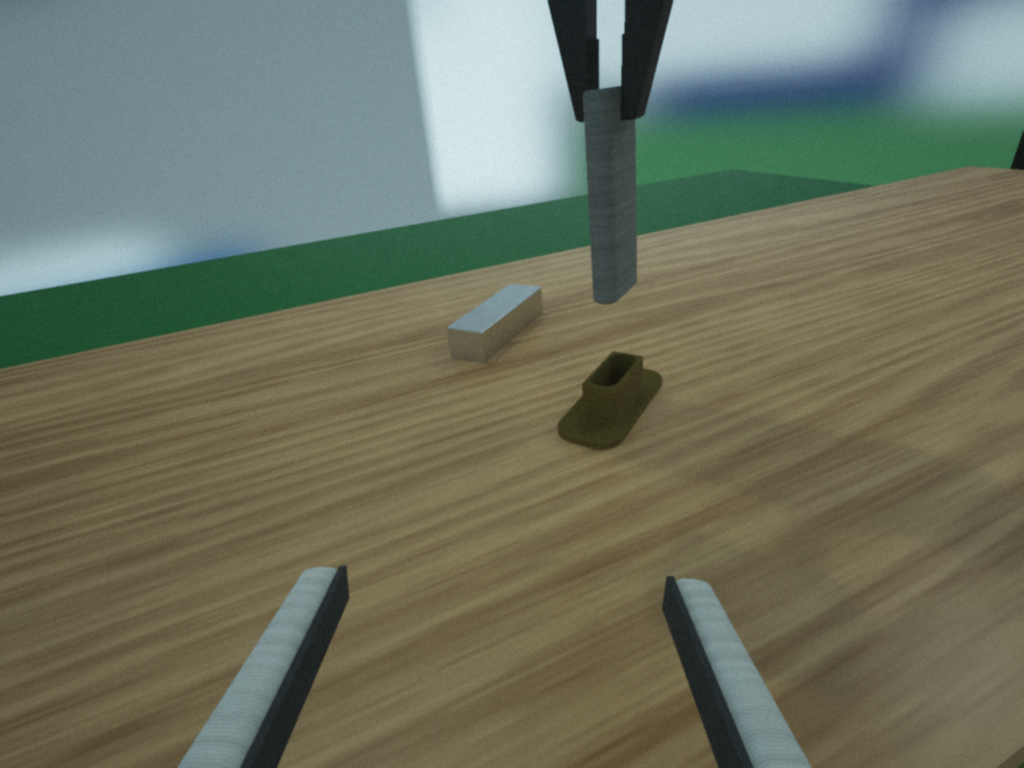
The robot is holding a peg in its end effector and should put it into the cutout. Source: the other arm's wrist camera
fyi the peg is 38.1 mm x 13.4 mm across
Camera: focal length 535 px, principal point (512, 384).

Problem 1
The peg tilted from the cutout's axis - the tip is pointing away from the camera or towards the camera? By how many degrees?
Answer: 0°

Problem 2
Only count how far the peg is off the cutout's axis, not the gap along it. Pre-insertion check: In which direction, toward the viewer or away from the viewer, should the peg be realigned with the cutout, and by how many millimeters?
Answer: Toward the viewer, 2 mm

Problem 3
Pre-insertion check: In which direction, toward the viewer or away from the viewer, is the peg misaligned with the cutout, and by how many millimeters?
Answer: Away from the viewer, 2 mm

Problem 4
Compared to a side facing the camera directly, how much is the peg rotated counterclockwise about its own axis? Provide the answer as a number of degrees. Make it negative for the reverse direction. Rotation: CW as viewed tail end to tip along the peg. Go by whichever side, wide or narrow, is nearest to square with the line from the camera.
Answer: -22

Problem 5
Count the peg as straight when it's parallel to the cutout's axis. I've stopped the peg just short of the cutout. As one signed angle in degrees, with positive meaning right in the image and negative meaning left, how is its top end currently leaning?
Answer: -2°

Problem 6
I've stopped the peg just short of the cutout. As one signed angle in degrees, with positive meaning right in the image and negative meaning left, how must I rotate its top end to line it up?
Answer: 2°

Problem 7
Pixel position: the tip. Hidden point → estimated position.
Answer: (615, 292)

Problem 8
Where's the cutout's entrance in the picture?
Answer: (613, 369)

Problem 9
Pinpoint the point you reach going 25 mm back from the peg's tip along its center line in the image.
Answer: (614, 244)

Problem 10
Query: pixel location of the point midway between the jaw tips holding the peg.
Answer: (609, 120)

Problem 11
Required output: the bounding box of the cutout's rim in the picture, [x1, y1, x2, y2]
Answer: [590, 354, 636, 386]

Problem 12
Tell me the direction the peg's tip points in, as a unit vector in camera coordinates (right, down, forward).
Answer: [0.12, 0.87, 0.47]

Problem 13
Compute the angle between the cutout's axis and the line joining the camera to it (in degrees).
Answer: 62

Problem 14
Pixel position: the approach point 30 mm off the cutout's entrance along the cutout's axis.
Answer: (614, 319)

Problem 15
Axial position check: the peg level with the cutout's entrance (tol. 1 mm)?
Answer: No

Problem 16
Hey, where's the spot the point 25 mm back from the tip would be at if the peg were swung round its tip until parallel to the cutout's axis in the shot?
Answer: (616, 244)

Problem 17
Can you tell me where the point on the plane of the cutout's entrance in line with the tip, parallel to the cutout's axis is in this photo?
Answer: (614, 367)
